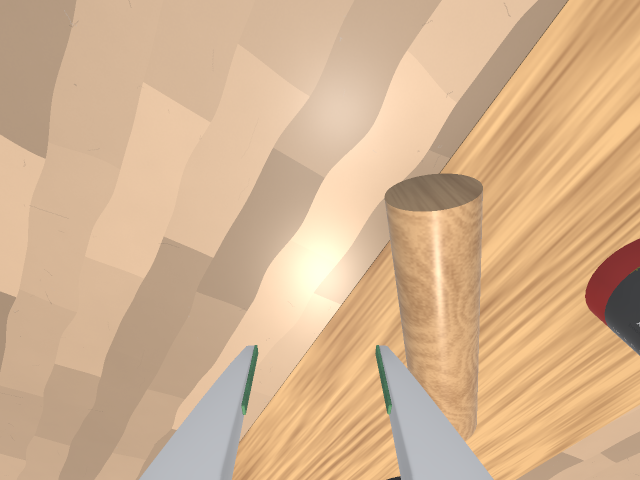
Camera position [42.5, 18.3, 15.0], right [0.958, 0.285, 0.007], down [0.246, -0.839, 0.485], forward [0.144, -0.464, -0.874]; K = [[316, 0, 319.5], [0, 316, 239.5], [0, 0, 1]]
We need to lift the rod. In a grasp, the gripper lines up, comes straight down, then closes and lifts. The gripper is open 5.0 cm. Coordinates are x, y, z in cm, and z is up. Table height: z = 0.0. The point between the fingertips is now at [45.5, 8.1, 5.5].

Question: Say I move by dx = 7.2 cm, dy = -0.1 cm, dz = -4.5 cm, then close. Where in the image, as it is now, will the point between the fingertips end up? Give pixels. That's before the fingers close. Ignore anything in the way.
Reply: [435, 313]

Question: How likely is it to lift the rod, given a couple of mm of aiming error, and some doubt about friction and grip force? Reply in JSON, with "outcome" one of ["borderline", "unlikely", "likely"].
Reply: {"outcome": "likely"}

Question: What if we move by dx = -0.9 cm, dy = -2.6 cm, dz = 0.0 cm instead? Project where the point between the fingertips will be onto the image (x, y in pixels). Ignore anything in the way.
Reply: [283, 382]

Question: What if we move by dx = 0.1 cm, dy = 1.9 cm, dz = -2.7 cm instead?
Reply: [330, 276]

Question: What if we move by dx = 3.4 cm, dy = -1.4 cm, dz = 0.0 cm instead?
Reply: [379, 383]

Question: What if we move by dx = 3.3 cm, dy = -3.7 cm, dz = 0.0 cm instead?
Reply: [359, 413]

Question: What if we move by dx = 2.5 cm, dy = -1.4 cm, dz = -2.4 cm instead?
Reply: [355, 340]

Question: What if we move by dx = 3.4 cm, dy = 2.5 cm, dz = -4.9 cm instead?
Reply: [390, 258]

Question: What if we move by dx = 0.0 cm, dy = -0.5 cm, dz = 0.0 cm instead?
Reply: [313, 357]
